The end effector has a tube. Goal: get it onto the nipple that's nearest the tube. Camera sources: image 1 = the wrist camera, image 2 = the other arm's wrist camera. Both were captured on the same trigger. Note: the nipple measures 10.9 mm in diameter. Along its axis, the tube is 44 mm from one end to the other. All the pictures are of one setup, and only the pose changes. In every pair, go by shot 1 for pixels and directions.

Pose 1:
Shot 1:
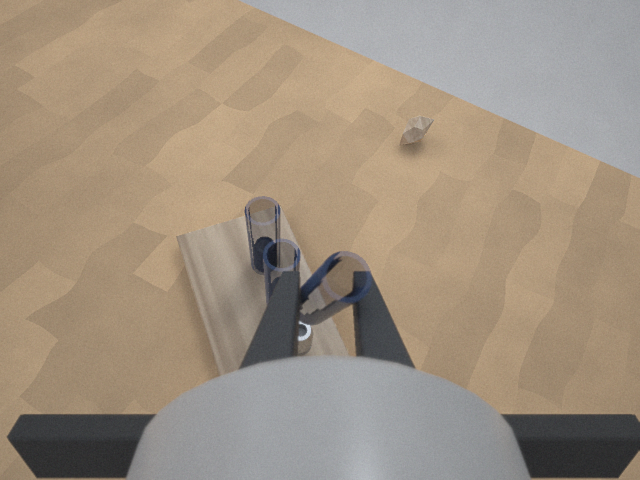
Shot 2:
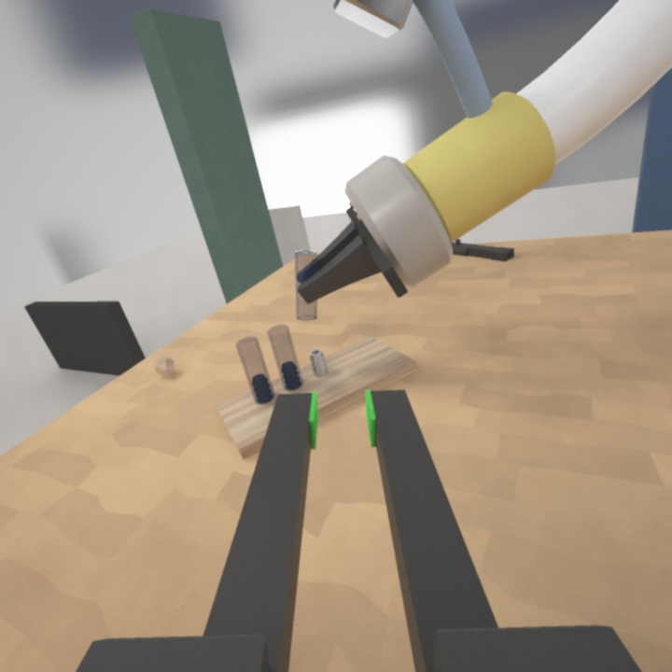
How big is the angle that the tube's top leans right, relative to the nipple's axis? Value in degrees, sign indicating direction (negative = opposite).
11
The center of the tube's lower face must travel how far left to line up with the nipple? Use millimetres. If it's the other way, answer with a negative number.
3
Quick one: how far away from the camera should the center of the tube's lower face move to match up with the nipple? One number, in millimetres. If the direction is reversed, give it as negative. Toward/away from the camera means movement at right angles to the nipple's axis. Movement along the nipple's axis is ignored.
-1
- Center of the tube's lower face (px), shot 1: (311, 305)
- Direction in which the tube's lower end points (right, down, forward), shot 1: [-0.24, 0.32, 0.92]

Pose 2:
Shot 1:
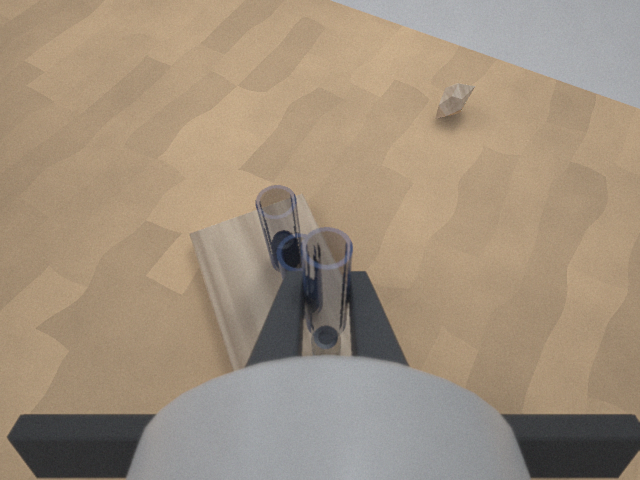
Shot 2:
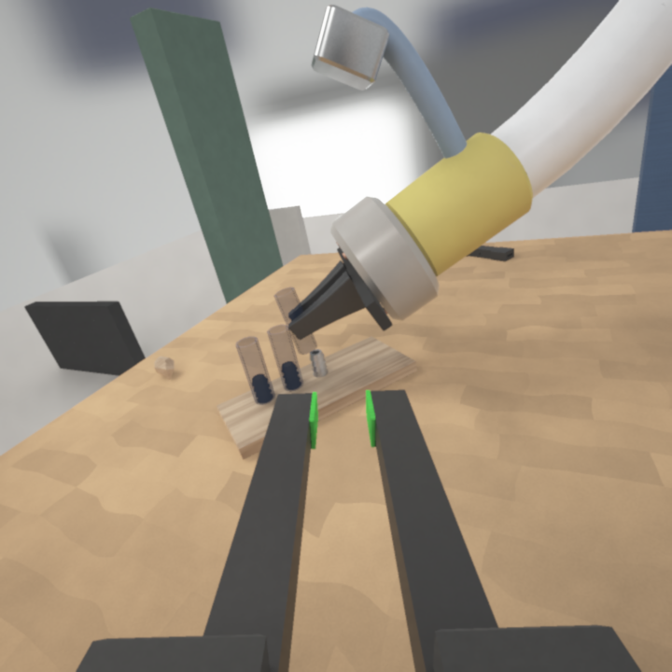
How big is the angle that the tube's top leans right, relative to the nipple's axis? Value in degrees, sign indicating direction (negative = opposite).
1
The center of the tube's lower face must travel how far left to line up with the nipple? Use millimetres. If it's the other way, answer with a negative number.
0
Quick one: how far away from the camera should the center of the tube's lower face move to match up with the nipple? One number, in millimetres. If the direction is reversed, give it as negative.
-5
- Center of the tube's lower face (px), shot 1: (326, 321)
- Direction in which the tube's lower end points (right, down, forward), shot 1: [0.00, 0.61, 0.79]

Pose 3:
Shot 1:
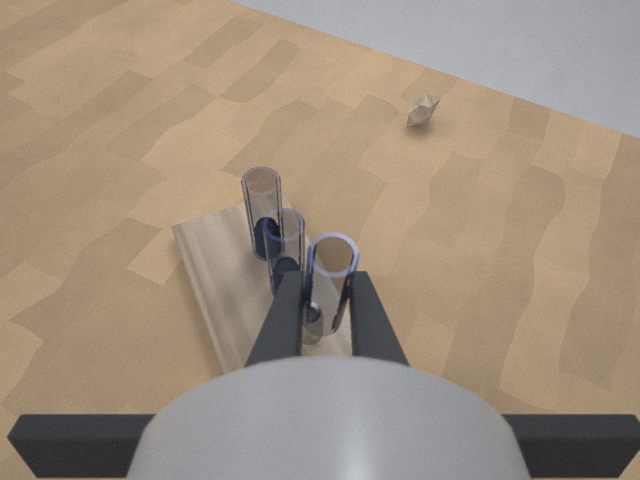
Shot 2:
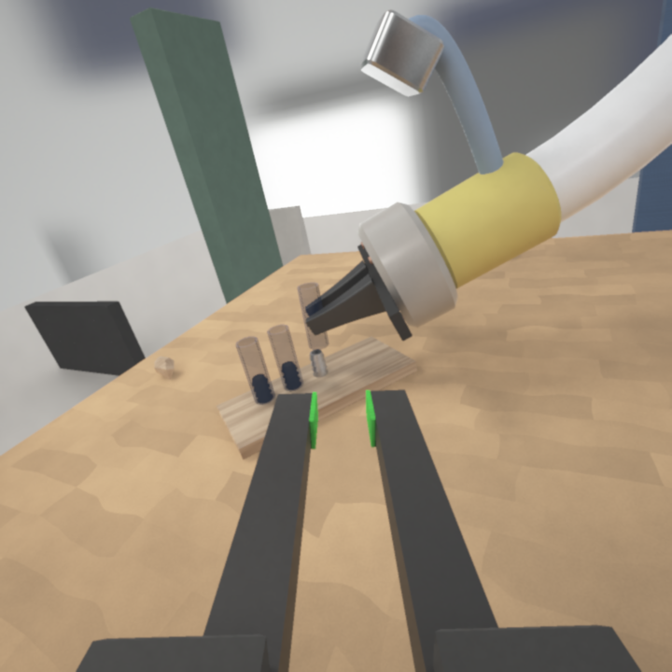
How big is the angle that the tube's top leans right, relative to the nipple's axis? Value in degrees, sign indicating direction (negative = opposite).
2
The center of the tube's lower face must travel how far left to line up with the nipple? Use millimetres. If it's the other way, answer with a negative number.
4
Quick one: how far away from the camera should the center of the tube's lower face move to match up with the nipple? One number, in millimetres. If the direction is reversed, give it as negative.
3
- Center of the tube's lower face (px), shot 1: (321, 317)
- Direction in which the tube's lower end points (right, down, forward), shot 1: [-0.08, 0.54, 0.84]

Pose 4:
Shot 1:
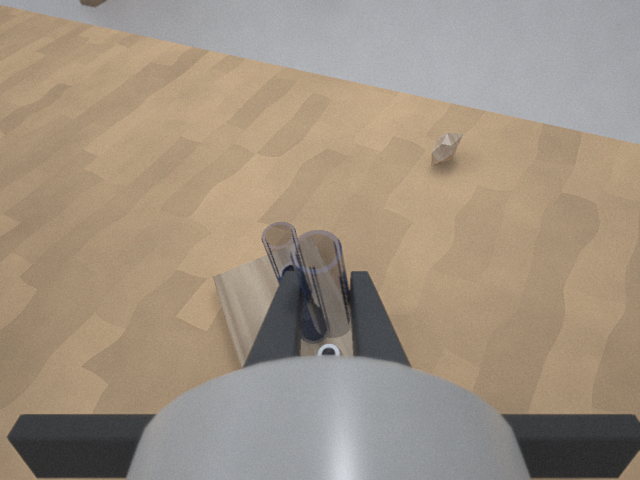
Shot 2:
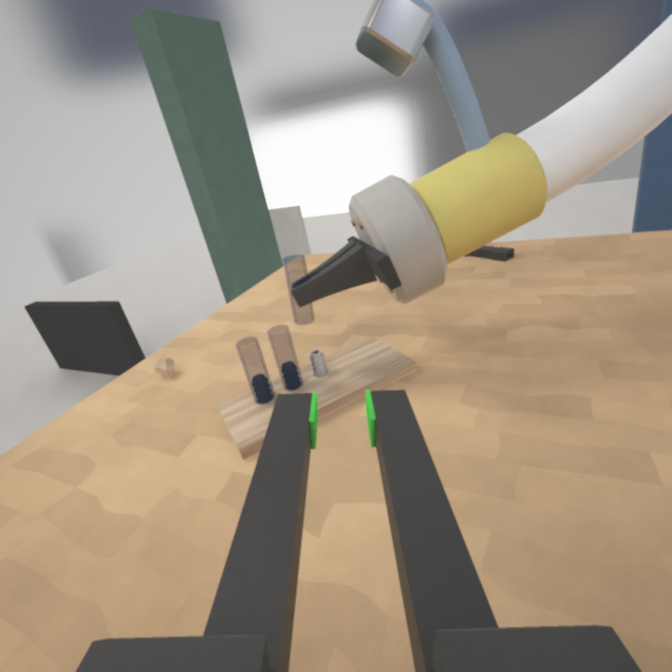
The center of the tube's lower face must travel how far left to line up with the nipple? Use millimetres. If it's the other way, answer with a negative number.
5
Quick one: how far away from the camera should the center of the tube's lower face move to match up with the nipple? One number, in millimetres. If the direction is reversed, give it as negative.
-1
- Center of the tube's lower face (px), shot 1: (333, 319)
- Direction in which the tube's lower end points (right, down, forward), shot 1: [0.13, 0.57, 0.81]

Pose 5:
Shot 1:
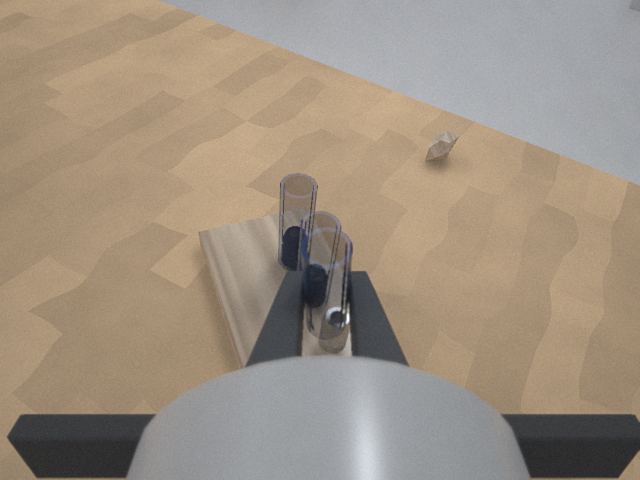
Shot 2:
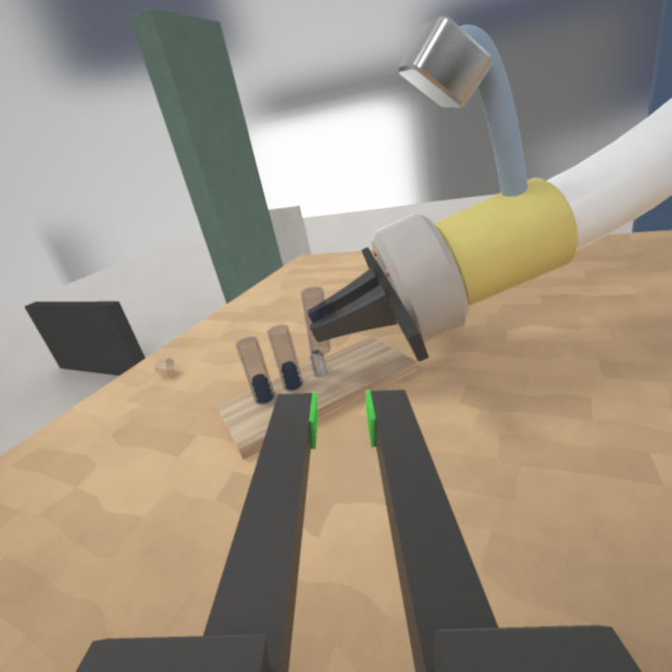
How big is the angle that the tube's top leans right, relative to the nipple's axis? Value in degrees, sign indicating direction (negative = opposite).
-4
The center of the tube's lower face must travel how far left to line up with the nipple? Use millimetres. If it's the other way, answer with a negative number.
-4
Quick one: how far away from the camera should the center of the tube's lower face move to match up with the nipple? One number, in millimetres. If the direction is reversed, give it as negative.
5
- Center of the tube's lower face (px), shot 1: (326, 321)
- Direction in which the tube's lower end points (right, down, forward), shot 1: [0.00, 0.61, 0.79]

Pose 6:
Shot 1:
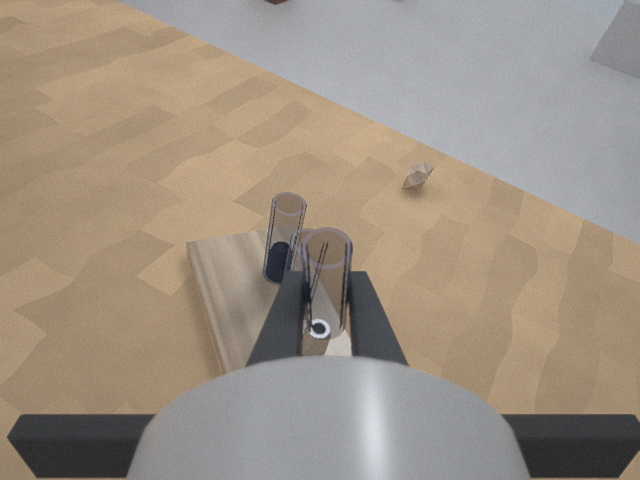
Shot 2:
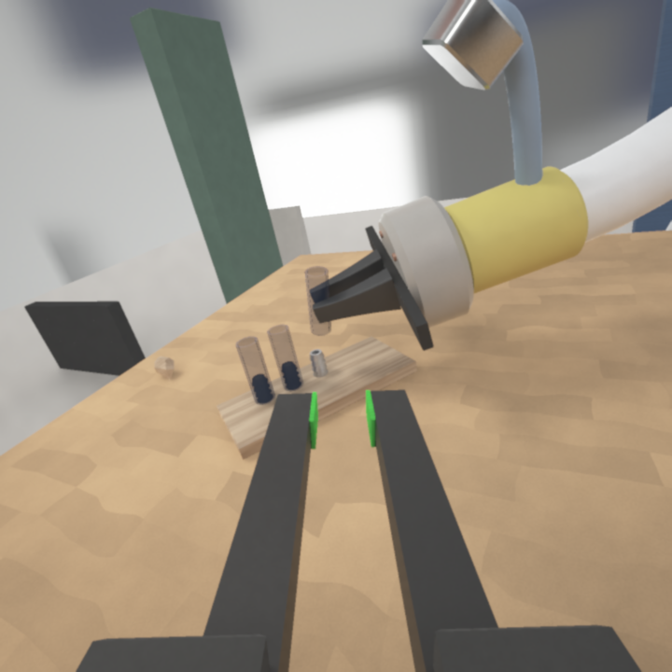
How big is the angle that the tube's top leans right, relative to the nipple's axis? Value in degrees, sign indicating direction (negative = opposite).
-8
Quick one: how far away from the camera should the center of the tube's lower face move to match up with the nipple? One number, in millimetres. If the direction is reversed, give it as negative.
7
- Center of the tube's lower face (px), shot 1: (326, 321)
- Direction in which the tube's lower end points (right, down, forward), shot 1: [0.00, 0.61, 0.79]
